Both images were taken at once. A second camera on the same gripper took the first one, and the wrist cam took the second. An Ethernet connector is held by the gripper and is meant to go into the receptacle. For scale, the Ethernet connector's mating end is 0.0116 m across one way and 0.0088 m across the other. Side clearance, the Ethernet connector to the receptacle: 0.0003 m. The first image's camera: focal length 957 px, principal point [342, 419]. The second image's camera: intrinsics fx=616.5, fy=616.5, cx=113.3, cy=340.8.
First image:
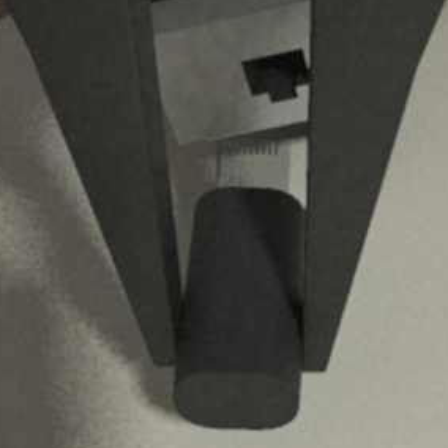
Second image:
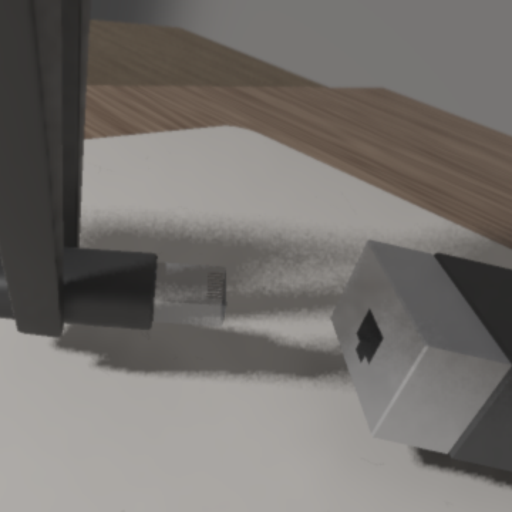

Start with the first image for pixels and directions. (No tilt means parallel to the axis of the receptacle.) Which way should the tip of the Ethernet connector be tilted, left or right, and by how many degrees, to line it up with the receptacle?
Right, 4.2 degrees

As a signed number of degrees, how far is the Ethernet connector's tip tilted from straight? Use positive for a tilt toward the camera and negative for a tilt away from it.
+9.0°

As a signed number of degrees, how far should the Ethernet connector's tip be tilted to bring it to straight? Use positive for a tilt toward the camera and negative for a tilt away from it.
-9.0°

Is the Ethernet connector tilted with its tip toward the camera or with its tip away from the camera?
It's tilted 9.0° with its tip toward the camera.

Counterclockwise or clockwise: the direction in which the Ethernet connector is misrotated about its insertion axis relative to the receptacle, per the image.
clockwise

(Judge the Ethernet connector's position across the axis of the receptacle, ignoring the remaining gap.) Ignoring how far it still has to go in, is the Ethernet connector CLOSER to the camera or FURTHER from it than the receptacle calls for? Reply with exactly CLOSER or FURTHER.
CLOSER

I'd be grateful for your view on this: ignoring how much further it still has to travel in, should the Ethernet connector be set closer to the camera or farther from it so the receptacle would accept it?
farther

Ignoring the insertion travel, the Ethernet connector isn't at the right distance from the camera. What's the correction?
Move it farther from the camera.

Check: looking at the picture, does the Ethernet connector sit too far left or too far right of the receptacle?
Too far left

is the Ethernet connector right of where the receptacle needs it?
no

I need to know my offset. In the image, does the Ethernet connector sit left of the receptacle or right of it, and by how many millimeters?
Left of it, 1.0 mm
